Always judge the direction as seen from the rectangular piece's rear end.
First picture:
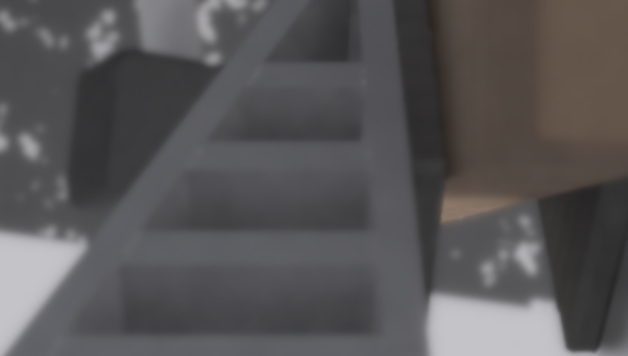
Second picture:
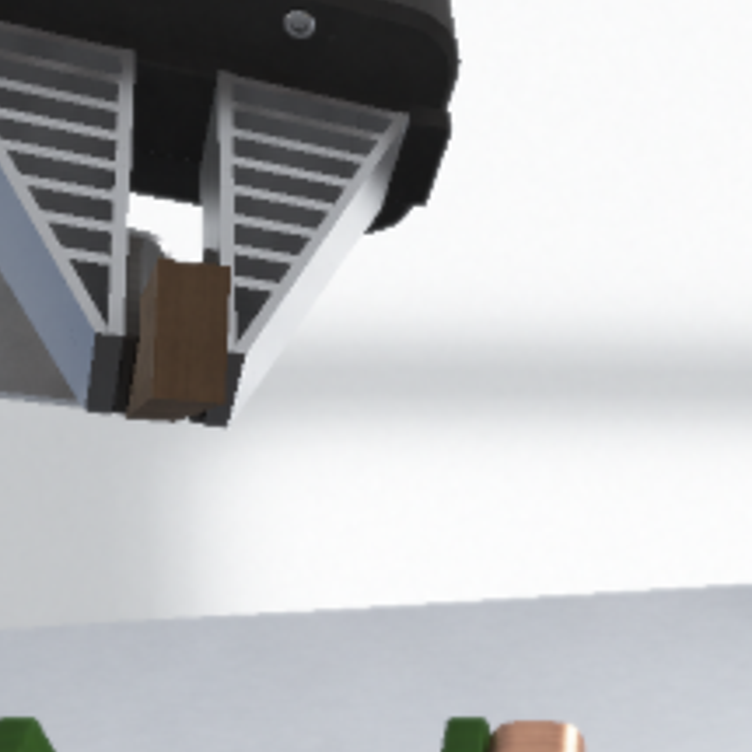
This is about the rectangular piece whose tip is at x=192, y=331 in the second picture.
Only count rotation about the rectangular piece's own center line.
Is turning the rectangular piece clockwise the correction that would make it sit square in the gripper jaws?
No

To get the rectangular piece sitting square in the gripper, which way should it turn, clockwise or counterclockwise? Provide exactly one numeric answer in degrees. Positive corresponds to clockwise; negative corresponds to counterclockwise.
-2
